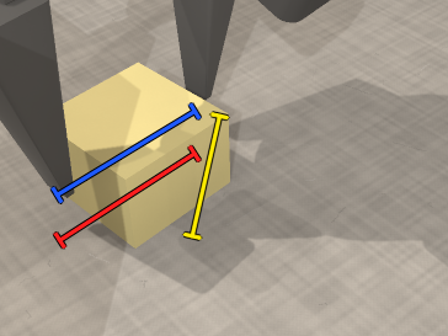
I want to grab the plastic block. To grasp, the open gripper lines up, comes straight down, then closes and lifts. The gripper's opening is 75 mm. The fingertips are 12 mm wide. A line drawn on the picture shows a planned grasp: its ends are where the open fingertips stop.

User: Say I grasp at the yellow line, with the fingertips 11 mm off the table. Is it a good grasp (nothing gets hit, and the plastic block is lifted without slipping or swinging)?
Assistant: No.
